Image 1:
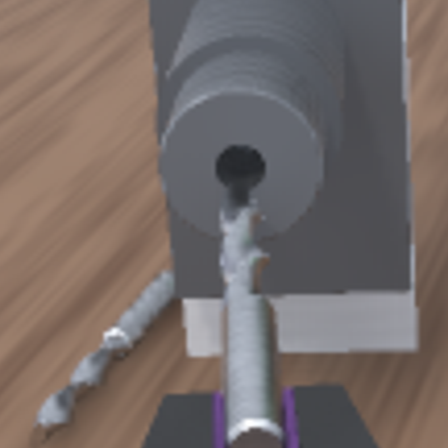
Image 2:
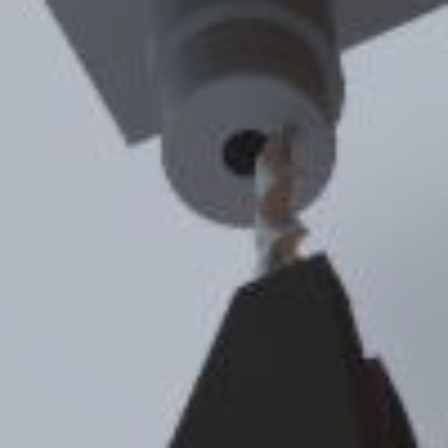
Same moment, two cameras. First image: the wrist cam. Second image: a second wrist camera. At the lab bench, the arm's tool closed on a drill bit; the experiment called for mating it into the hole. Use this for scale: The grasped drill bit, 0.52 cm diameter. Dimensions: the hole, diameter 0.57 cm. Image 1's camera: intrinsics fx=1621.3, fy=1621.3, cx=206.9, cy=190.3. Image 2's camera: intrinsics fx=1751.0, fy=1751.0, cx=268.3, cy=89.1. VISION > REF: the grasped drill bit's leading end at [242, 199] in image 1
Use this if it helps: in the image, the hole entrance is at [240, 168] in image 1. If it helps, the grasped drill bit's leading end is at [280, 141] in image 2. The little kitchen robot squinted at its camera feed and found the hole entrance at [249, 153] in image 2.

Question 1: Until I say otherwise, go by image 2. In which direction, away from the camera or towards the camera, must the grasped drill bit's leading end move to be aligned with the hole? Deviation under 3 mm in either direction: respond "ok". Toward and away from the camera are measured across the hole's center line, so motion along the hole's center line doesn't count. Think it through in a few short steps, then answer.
Image 2: leading end at [280, 141], hole at [249, 153]
Image 1: leading end at [242, 199], hole at [240, 168]
Let g be the gap along the axis, d the offset away from image 2's camera, and s the offset to the right in image 2
s ≈ 3.4 mm
In image 2 it looks -1.1 mm out along the axis: 0.45 g + 0.89 d - 0.02 s = -1.1
In image 1 it looks 0.9 mm across the axis (right is positive): -0.99 d - 0.13 s = 0.9
Solving: g = 0.4 mm, d = -1.4 mm
=> ok
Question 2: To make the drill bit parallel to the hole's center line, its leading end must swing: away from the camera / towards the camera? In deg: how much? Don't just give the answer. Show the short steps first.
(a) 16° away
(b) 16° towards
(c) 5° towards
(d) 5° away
If it were straight, the drill bit would be seen about 27° from end-on
It's seen about 22° from end-on
Its rear end leans 27 - 22 = 5° towards the camera, so its leading end points away from the camera
=> c
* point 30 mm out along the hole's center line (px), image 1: [218, 276]
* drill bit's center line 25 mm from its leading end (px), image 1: [247, 290]
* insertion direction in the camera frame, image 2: [-0.04, -0.42, 0.91]
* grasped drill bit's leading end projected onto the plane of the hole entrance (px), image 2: [280, 140]
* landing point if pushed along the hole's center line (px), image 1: [242, 198]
